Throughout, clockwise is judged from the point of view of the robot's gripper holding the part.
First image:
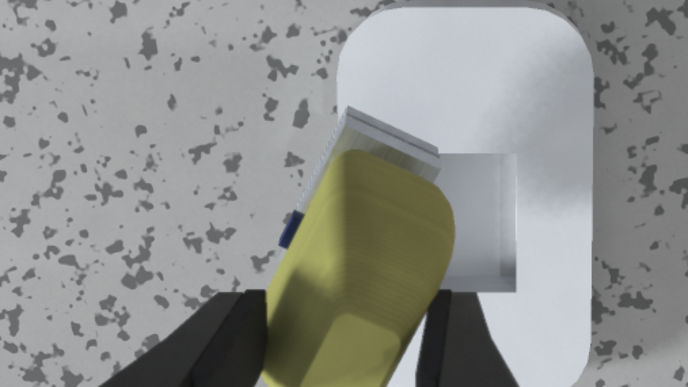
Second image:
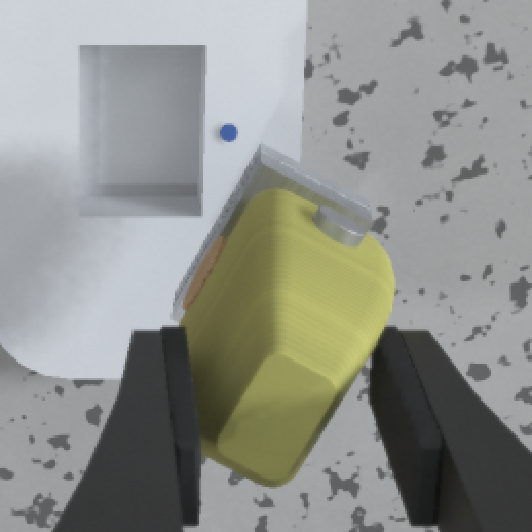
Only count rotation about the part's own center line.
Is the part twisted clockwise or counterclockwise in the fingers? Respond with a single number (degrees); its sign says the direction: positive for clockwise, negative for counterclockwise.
+28
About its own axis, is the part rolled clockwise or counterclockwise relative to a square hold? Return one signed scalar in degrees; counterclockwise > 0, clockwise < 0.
-28
